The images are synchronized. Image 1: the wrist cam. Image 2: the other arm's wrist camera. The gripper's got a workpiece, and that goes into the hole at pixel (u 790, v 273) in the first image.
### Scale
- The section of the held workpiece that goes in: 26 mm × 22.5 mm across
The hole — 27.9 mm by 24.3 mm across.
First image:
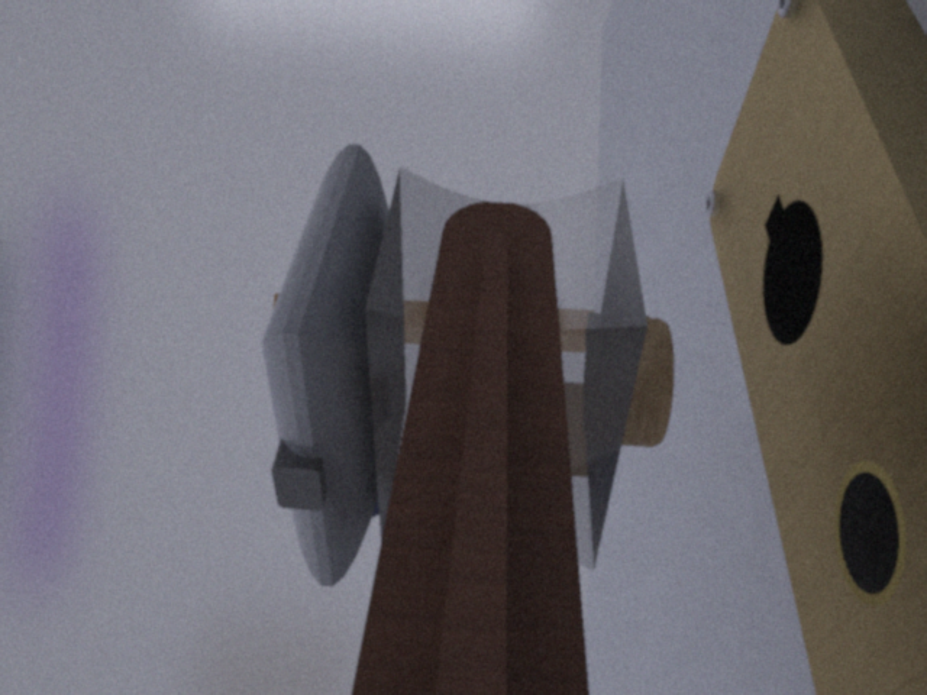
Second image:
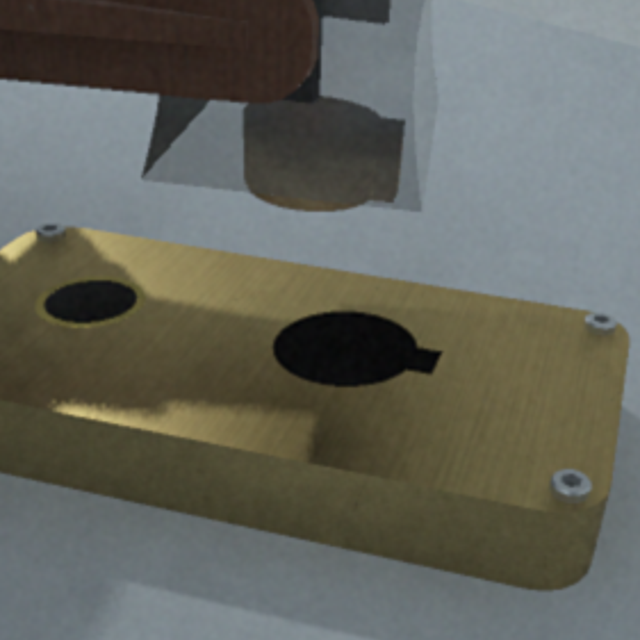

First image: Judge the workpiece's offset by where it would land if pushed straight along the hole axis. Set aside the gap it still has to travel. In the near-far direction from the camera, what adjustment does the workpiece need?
Move it nearer the camera.

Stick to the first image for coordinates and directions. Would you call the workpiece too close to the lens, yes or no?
No

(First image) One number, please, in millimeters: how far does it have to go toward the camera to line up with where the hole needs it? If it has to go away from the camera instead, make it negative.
+5.1 mm

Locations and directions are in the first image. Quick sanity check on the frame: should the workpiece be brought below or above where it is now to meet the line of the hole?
Above

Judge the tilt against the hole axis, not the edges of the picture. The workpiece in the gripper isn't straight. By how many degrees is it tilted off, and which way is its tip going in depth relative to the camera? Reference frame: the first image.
3°, tip toward the camera

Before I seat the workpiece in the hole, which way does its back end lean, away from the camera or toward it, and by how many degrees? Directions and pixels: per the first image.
Away from the camera, by 3 degrees.

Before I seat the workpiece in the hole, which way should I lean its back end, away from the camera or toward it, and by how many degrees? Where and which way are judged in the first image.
Toward the camera, by 3 degrees.
